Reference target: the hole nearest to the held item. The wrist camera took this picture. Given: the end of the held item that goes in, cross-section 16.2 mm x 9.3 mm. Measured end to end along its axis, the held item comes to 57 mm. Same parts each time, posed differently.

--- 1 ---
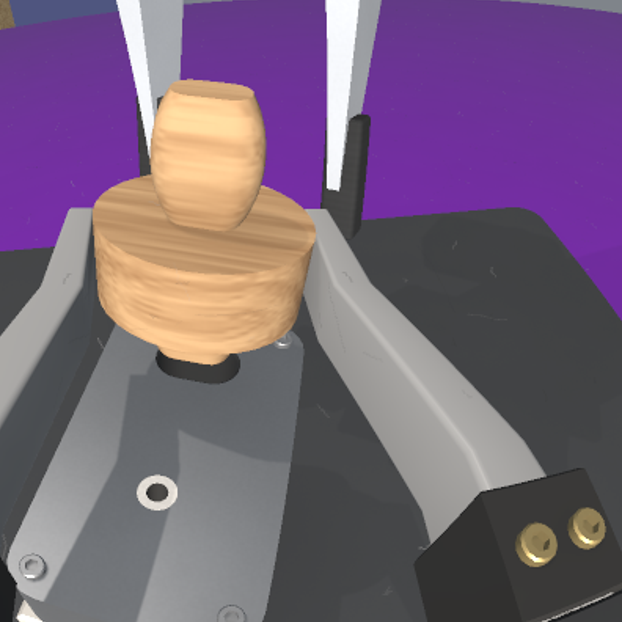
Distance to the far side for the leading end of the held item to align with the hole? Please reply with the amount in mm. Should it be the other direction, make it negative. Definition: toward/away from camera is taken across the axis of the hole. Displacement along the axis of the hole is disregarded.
4.0

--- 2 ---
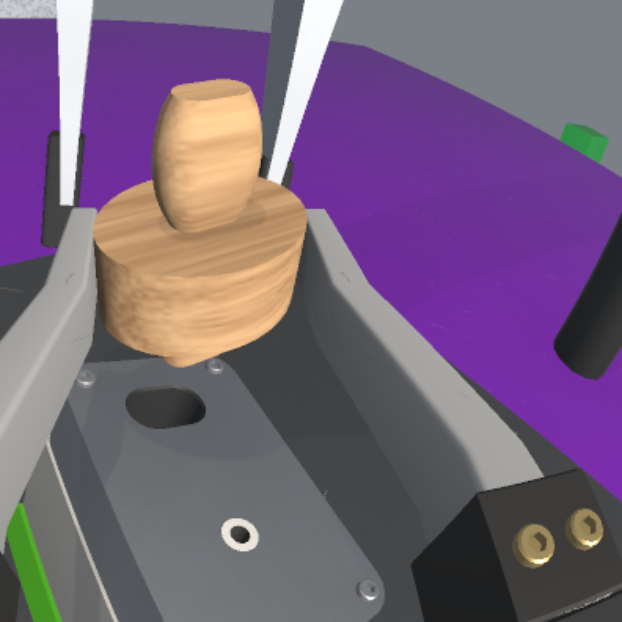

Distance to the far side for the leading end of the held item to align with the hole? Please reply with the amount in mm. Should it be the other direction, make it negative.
-2.7

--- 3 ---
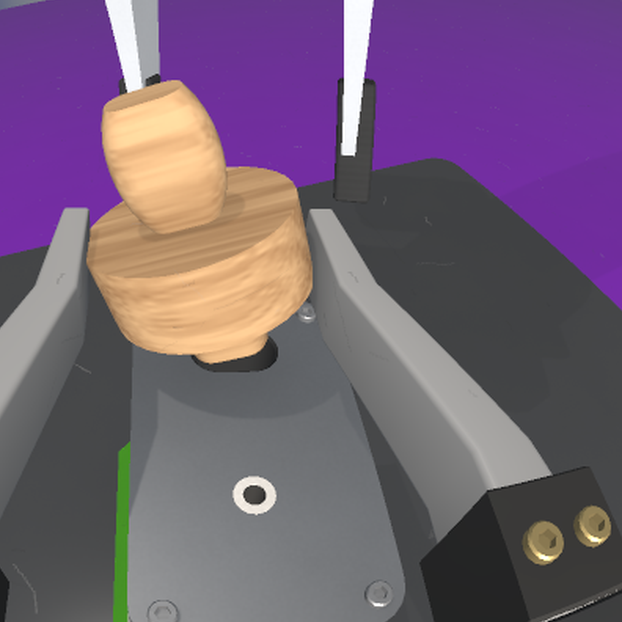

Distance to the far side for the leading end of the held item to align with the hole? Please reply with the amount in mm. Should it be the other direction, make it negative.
1.6

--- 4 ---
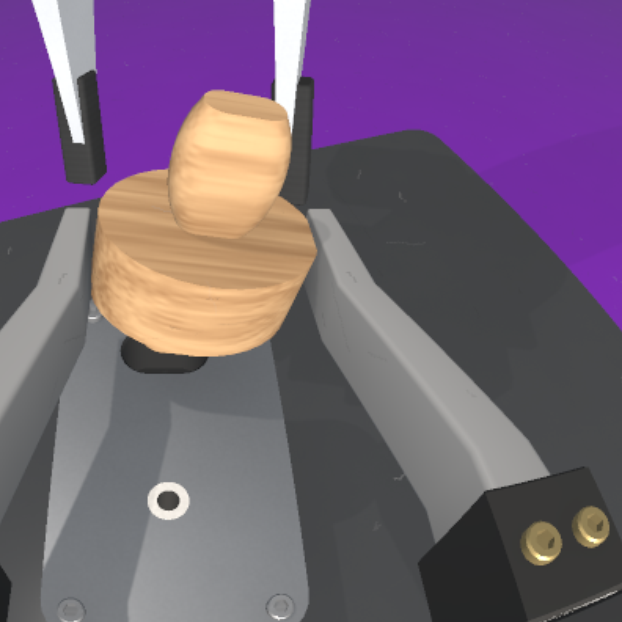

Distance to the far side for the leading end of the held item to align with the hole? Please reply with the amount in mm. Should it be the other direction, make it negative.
-0.9

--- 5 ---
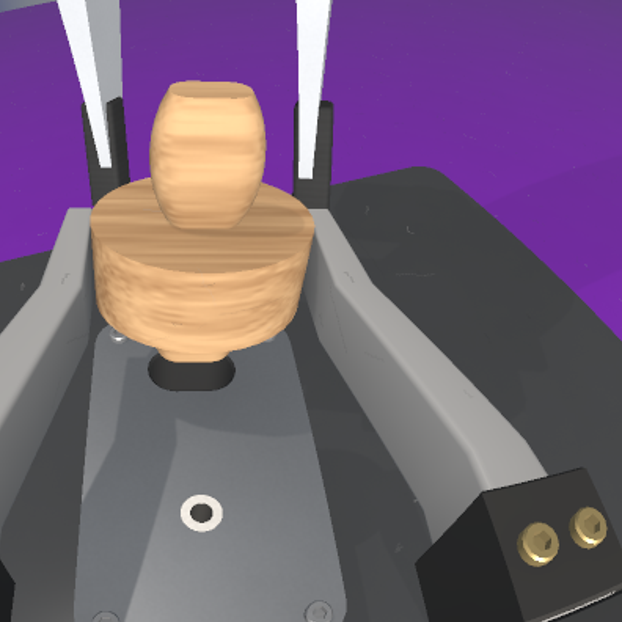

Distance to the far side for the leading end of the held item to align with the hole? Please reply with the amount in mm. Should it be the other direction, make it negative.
0.0

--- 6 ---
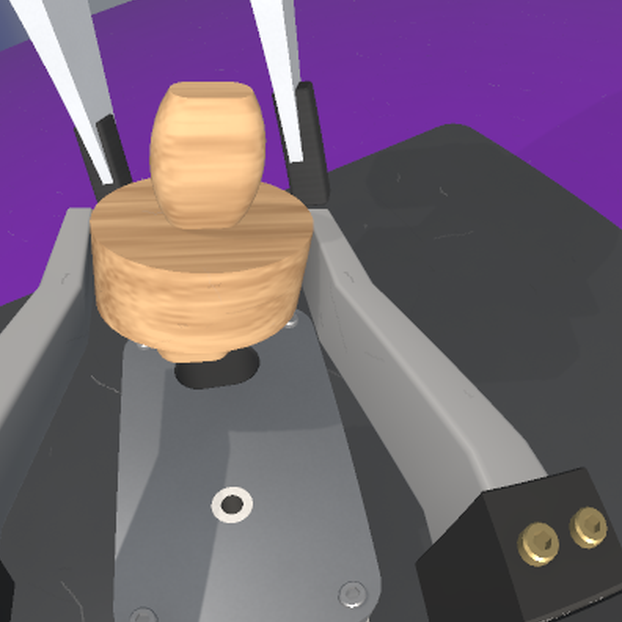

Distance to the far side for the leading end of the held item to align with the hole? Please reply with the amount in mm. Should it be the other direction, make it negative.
1.6

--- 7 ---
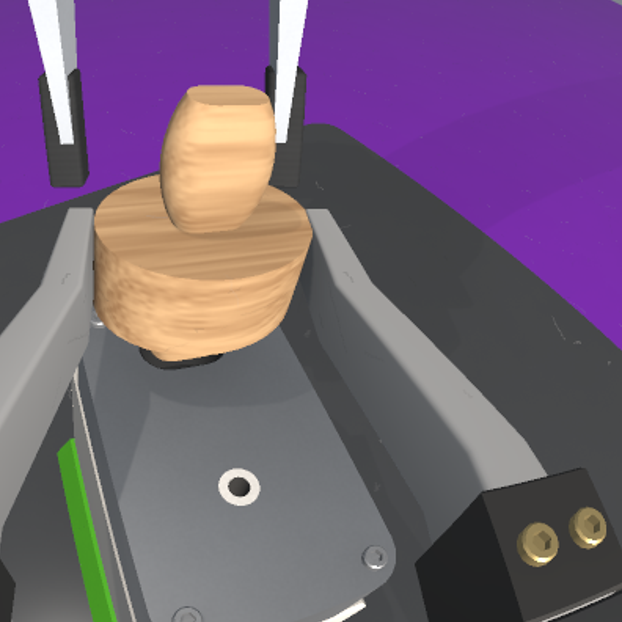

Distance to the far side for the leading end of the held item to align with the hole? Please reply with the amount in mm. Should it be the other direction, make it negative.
1.0

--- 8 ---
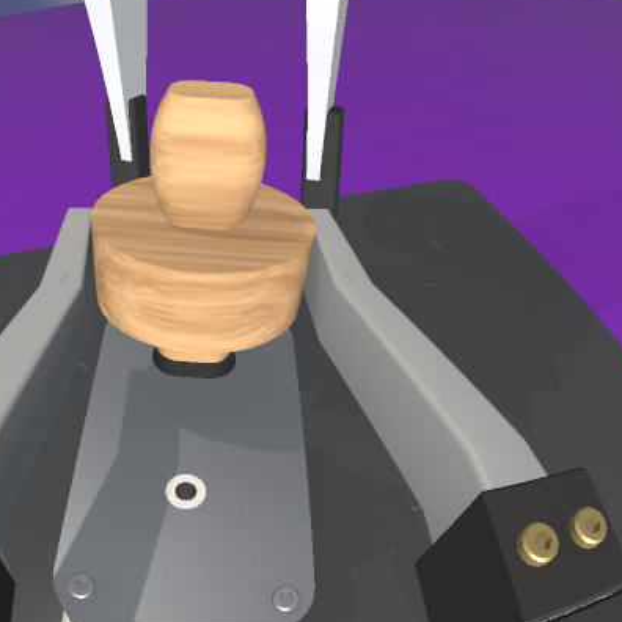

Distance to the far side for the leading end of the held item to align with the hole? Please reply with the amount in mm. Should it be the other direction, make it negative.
5.8
